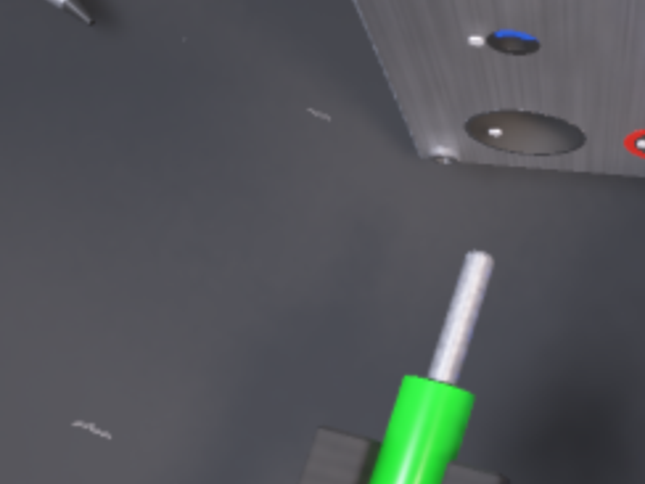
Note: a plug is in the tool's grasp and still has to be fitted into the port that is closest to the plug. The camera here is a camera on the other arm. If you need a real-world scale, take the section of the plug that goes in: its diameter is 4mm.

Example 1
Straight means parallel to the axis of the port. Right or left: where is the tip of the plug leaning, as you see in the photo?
right
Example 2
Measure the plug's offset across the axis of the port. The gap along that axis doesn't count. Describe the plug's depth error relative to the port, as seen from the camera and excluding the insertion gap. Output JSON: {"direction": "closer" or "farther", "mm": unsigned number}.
{"direction": "farther", "mm": 7.9}
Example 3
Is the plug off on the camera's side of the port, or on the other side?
the other side
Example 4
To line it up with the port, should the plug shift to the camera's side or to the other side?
the camera's side
